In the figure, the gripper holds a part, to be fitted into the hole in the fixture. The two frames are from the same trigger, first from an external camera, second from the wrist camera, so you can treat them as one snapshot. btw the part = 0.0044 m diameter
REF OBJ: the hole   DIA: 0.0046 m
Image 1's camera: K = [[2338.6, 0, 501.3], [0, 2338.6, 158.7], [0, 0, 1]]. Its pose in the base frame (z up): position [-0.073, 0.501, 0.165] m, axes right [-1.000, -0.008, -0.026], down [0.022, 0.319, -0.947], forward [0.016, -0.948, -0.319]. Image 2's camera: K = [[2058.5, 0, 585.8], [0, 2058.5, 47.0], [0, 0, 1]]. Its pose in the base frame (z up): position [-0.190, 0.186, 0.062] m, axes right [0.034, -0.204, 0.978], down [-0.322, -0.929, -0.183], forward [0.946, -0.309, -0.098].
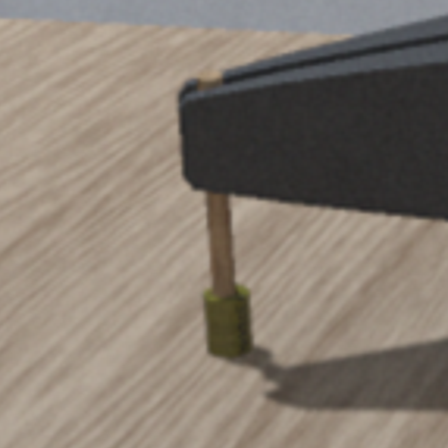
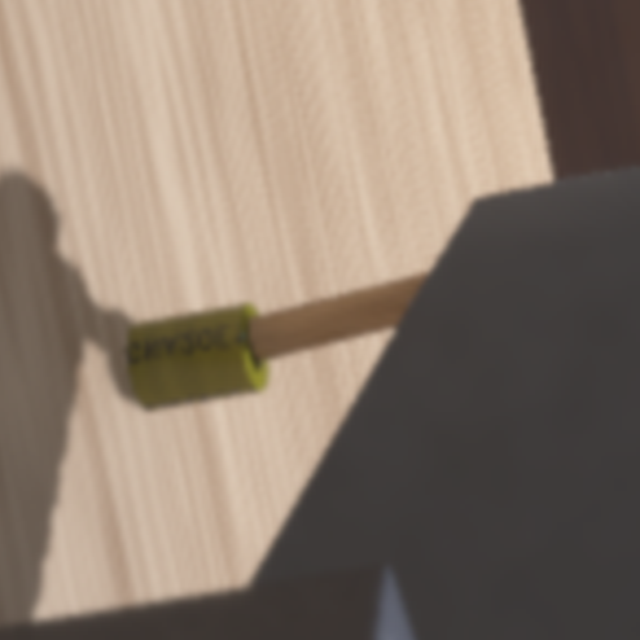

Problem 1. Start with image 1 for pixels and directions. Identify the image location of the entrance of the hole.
[226, 292]

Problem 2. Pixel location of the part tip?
[224, 291]

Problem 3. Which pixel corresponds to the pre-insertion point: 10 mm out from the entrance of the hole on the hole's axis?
[222, 240]

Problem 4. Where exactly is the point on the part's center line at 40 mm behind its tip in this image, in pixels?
[210, 87]

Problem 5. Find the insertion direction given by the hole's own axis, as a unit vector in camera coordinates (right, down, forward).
[0.03, 0.95, 0.32]

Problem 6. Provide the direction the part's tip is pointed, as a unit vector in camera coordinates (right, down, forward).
[0.01, 0.92, 0.40]

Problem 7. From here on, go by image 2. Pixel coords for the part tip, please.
[258, 339]

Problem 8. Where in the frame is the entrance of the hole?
[255, 347]

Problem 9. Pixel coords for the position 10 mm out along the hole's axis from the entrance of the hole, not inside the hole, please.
[358, 329]

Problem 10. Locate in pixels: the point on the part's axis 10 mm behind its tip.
[357, 313]

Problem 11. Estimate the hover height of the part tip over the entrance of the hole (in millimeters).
0 mm

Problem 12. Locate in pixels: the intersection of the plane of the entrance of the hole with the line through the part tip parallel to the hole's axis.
[254, 340]

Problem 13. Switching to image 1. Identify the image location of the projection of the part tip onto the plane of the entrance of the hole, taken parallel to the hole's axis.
[224, 293]
